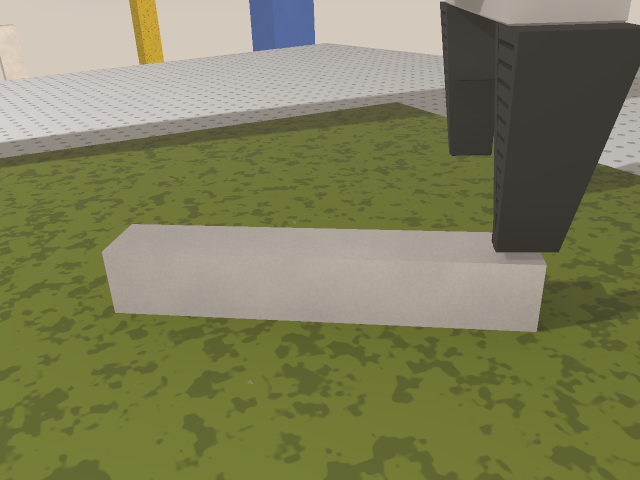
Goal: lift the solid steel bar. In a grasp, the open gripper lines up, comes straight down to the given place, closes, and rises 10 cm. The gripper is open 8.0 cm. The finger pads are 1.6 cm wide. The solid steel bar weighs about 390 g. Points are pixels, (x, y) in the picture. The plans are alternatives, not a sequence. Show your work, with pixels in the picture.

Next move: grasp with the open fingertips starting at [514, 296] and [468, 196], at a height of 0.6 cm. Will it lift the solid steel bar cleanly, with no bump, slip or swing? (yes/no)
Way in: a finger hits the solid steel bar at [492, 253].
Answer: no

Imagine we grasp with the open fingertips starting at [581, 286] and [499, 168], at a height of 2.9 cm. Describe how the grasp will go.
Way in: clear.
Between the pads: nothing. They close 0.8 cm short of it.
Answer: The fingers miss it, and close on air.
